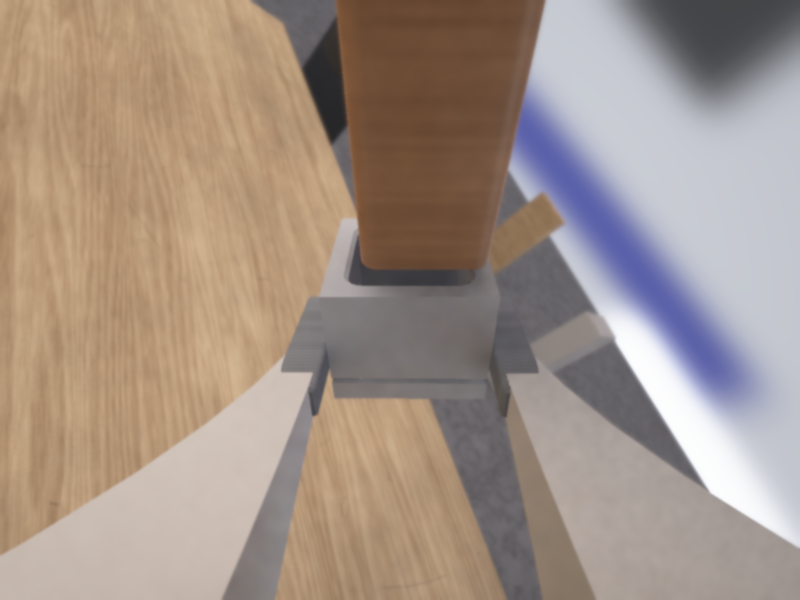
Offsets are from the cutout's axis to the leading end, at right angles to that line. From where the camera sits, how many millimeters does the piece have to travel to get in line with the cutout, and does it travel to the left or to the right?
2.8 mm, to the left

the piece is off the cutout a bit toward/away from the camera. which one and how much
toward, 1.7 mm

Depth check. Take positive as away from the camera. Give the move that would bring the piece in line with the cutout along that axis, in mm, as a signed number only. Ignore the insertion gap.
+1.7

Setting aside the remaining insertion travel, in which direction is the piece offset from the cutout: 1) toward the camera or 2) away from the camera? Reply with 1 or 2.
1

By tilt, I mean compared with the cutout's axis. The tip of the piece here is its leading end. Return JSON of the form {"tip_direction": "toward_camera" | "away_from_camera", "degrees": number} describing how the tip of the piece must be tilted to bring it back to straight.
{"tip_direction": "toward_camera", "degrees": 14}

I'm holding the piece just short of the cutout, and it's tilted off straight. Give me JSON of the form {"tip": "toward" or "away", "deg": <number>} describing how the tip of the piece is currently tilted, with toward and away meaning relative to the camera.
{"tip": "away", "deg": 14}
